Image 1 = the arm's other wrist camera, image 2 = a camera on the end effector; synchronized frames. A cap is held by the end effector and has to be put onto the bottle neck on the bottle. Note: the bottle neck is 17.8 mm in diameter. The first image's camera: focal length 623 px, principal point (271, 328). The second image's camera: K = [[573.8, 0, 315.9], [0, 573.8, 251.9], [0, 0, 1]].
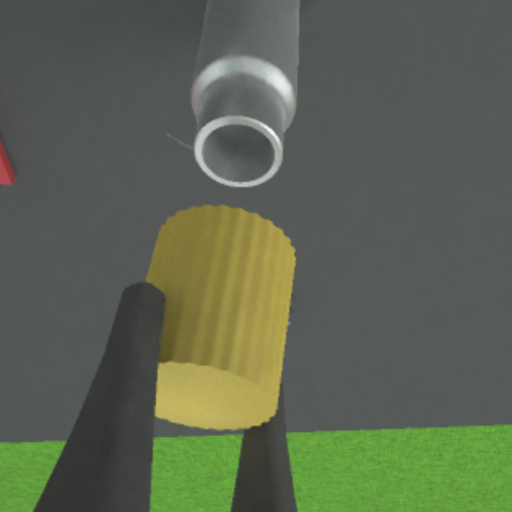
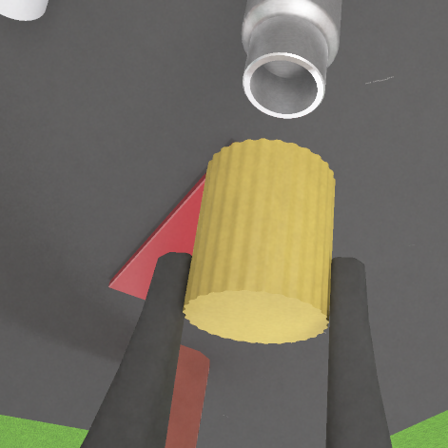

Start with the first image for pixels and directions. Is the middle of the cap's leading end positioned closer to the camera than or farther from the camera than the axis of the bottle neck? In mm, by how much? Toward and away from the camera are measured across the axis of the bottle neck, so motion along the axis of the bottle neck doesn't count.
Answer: 0 mm

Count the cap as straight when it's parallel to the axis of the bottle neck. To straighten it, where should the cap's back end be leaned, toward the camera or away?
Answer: It should be leaned toward the camera.

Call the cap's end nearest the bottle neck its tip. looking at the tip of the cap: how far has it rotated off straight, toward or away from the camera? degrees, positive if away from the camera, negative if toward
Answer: -4.4°
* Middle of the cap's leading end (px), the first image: (226, 251)
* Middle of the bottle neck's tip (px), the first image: (238, 154)
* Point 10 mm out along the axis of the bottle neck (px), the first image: (234, 189)
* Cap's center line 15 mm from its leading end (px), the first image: (212, 324)
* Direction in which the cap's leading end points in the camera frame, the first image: [0.12, -0.86, 0.50]
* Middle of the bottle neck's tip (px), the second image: (283, 88)
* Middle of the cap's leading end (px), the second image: (271, 179)
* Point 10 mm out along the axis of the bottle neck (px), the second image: (279, 121)
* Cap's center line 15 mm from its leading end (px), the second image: (264, 248)
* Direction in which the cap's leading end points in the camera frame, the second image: [0.05, -0.88, 0.47]
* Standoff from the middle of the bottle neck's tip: 25 mm
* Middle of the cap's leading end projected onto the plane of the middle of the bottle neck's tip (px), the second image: (283, 89)
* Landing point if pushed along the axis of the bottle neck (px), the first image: (237, 155)
